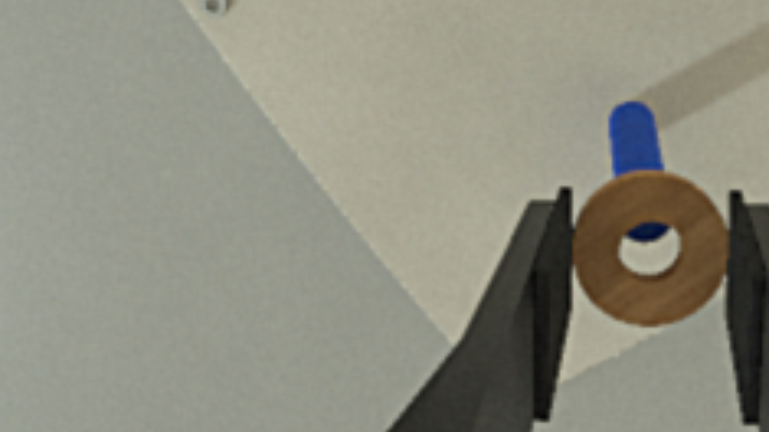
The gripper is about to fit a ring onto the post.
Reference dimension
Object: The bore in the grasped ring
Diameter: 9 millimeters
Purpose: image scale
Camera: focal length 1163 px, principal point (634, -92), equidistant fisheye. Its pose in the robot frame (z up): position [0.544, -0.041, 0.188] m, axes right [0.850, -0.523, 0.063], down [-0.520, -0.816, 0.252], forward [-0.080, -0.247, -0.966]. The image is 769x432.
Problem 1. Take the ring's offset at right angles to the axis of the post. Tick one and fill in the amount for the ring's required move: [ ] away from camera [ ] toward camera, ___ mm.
Toward camera, 2.3 mm

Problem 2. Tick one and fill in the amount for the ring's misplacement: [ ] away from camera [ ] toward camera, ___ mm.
Away from camera, 2.3 mm

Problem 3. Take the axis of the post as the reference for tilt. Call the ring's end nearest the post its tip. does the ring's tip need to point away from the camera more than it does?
no

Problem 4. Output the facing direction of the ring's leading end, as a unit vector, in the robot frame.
[-0.17, -0.24, -0.96]

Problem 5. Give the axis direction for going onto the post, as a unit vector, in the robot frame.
[0.00, 0.00, -1.00]

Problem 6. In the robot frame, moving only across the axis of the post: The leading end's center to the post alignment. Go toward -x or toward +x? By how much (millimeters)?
1.0 mm +x

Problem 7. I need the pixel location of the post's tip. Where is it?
(645, 219)

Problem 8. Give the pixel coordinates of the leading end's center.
(648, 244)

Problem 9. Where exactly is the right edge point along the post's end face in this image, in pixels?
(673, 215)

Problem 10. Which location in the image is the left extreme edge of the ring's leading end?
(572, 256)

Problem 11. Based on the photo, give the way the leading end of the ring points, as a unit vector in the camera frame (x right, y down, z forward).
[-0.08, 0.05, 1.00]

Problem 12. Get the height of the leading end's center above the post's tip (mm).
3.4

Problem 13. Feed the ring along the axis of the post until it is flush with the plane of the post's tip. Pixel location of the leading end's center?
(646, 232)

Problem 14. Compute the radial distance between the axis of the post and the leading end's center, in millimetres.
2.3
